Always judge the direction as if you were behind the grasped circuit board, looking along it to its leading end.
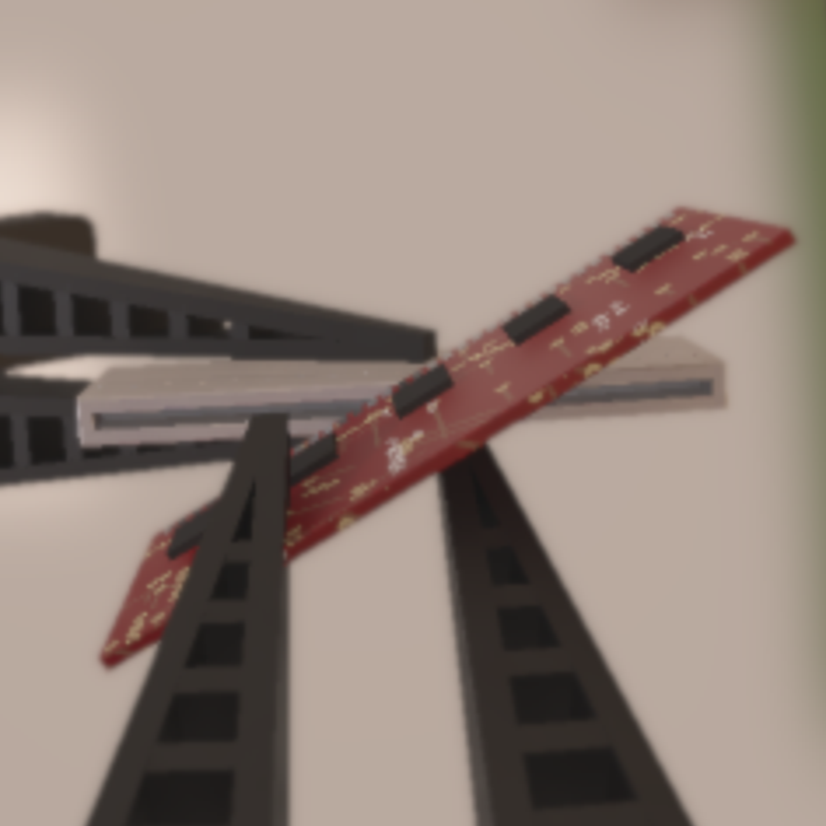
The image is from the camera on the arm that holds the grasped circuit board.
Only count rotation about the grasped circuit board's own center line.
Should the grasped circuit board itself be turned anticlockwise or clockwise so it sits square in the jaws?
Clockwise
